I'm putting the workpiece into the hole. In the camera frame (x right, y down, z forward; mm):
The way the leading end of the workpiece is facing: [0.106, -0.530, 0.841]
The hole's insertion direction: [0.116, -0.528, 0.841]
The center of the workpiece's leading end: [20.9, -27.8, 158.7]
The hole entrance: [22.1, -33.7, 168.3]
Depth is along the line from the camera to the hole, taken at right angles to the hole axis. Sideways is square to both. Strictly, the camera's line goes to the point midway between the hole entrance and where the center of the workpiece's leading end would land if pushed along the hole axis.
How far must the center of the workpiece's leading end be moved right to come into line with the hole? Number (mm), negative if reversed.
-0.2
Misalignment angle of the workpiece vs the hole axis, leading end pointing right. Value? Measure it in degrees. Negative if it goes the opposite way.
-1
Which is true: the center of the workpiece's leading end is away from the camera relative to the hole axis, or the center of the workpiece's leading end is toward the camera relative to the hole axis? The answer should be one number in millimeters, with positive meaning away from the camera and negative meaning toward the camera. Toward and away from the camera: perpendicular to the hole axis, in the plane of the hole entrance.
-0.1
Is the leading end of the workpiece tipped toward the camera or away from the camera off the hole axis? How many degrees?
0 deg
